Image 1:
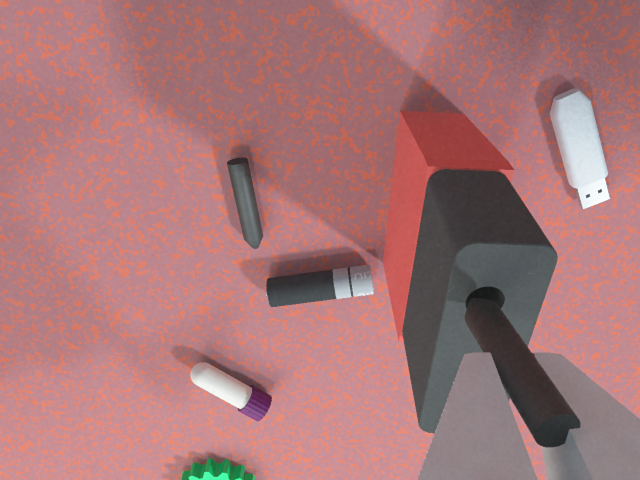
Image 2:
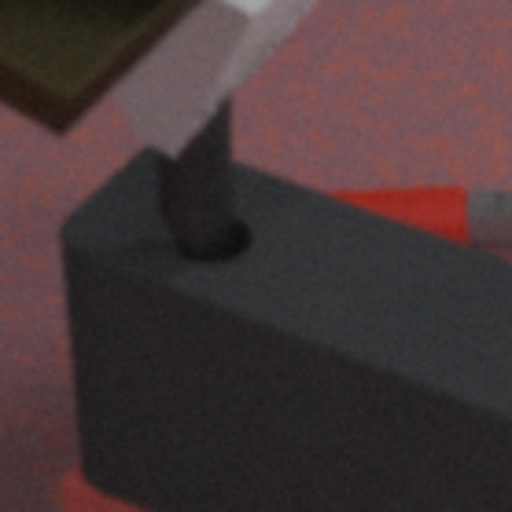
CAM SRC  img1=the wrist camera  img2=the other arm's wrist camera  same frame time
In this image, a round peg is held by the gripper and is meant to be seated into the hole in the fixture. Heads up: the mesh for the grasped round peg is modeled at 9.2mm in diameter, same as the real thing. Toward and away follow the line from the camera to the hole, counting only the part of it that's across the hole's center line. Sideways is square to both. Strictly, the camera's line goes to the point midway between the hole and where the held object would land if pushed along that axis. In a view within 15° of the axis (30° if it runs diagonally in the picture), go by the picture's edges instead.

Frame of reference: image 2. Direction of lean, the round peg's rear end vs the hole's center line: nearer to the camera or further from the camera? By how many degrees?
8° further

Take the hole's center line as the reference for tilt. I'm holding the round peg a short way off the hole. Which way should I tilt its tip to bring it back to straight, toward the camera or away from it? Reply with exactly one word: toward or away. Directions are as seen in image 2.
away

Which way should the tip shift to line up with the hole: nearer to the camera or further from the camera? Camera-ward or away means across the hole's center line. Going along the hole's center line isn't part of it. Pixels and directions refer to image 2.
Further

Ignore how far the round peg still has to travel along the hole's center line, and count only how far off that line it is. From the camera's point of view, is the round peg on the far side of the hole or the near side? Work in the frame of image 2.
The near side

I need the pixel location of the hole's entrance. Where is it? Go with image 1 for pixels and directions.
(485, 301)

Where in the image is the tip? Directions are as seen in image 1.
(474, 302)

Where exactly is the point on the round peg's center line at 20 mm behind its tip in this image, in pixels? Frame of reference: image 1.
(506, 352)

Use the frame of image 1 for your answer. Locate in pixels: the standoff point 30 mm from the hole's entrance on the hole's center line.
(520, 390)

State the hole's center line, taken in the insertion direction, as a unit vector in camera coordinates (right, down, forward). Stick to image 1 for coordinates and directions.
[0.00, -0.54, 0.84]

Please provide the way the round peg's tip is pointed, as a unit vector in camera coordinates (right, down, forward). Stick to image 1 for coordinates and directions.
[-0.13, -0.49, 0.86]

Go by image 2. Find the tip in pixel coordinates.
(197, 248)

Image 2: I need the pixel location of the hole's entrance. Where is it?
(211, 238)

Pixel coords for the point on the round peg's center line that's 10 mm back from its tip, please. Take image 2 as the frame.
(195, 178)

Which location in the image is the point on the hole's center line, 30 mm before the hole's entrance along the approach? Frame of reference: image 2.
(202, 40)

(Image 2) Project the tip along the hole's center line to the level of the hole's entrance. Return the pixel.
(197, 251)

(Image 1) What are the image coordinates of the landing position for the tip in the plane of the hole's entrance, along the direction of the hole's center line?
(473, 301)

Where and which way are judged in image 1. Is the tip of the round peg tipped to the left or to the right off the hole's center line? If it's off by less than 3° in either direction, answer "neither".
Left

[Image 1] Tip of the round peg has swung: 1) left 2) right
1

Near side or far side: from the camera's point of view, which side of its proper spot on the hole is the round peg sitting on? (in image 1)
Near side
